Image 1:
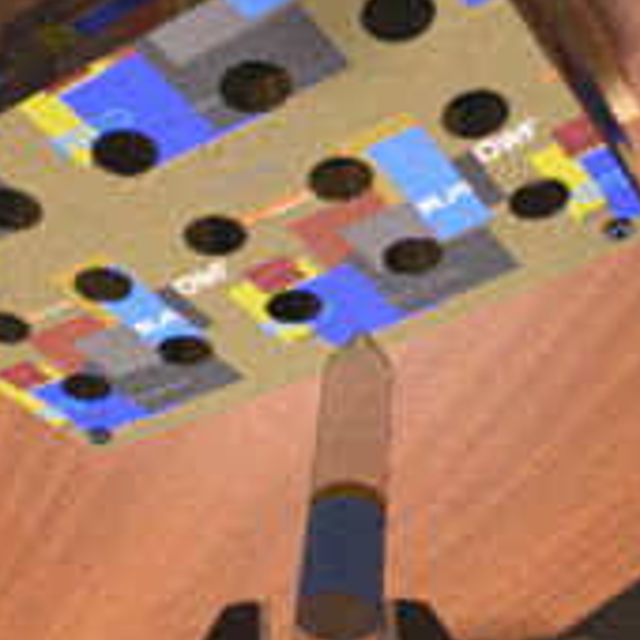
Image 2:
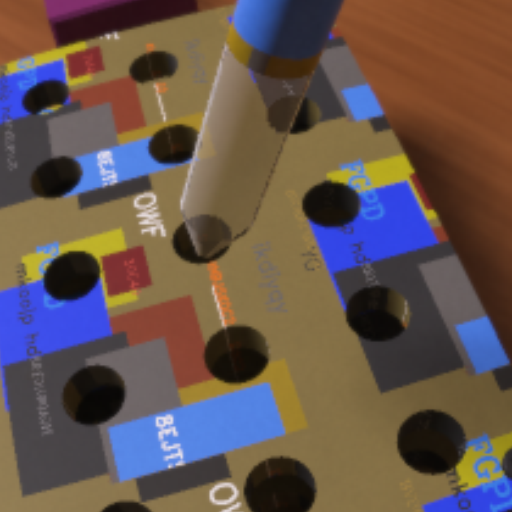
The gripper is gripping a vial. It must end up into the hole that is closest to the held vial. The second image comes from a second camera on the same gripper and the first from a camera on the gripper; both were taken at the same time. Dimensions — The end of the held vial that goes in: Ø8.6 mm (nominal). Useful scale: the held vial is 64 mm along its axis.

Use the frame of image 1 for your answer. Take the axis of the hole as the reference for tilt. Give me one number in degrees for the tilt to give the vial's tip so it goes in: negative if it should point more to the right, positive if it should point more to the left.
+6°

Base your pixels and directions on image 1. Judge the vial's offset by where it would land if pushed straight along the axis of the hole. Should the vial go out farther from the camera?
No

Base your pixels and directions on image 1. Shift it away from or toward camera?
Toward

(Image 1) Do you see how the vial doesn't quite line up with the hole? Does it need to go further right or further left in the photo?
It needs to go further left.

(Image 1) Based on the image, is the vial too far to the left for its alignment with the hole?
No

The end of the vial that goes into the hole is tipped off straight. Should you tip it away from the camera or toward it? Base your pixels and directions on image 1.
toward
